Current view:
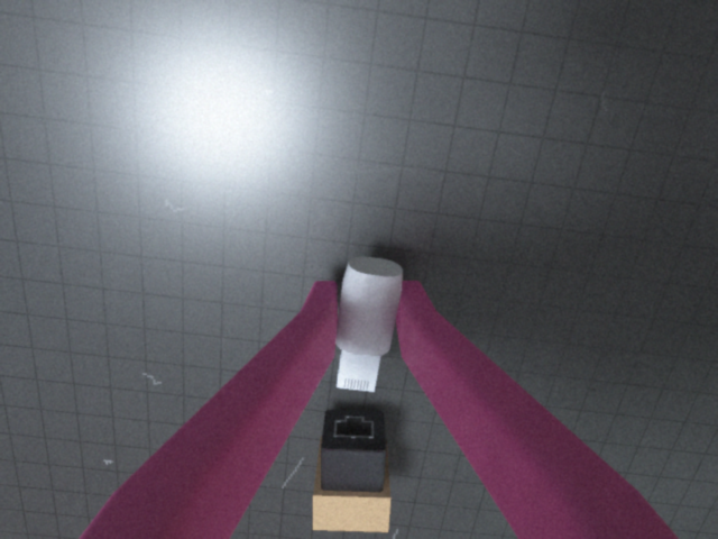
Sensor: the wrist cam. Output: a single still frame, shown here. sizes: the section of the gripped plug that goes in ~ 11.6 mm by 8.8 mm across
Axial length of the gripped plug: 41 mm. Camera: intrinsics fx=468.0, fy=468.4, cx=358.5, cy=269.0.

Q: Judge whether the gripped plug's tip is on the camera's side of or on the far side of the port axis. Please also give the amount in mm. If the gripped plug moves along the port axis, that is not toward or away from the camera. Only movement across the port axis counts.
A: Camera's side, 3 mm
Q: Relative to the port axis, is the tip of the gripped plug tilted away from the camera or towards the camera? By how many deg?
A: Away, 3 degrees
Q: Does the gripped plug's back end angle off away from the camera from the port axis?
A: No
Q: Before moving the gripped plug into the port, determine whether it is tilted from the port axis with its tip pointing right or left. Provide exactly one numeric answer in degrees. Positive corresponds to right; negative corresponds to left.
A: -6
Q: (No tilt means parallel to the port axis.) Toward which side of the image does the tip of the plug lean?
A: Left
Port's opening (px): (354, 428)
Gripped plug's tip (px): (355, 383)
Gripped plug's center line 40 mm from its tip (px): (375, 269)
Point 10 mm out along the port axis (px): (354, 404)
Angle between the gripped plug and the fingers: 86 degrees
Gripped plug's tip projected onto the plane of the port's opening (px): (353, 435)
